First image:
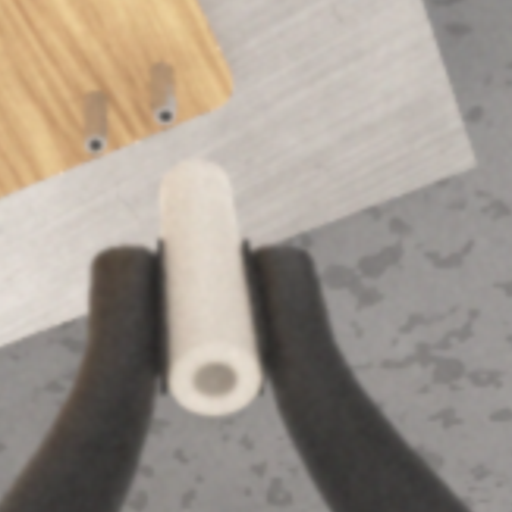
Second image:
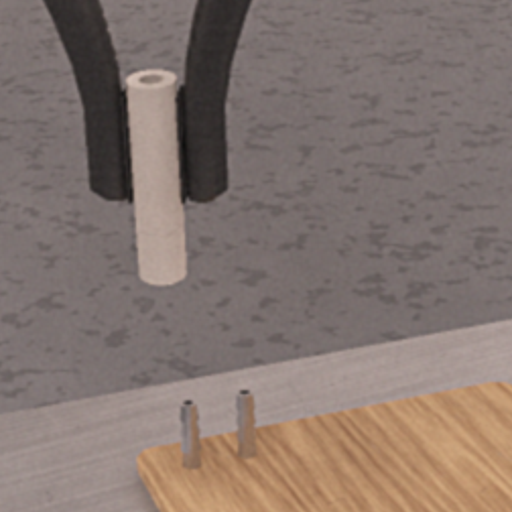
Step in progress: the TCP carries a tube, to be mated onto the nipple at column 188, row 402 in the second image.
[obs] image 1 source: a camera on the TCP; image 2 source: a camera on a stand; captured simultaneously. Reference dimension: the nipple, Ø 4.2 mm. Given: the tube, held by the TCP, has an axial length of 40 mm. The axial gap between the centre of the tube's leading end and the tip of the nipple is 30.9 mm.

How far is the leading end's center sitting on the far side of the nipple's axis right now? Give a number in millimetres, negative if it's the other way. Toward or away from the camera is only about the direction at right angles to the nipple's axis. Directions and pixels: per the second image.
-6.2
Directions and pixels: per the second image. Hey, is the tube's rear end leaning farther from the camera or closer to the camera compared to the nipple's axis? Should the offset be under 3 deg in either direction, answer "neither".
closer
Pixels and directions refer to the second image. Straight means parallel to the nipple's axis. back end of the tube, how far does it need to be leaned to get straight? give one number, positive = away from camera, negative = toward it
+5°
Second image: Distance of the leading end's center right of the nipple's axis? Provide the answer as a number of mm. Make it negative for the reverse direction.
-3.3
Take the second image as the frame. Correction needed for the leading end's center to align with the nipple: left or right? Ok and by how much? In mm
right, 3.3 mm
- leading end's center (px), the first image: [195, 189]
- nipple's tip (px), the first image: [165, 116]
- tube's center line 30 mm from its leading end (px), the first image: [209, 324]
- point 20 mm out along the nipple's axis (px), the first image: [171, 187]
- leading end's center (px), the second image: [163, 274]
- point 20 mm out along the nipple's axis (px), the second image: [182, 312]
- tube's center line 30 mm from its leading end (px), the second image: [154, 128]
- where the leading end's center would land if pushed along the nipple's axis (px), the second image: [172, 418]
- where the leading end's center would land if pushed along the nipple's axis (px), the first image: [181, 76]
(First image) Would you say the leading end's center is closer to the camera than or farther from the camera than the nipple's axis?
closer
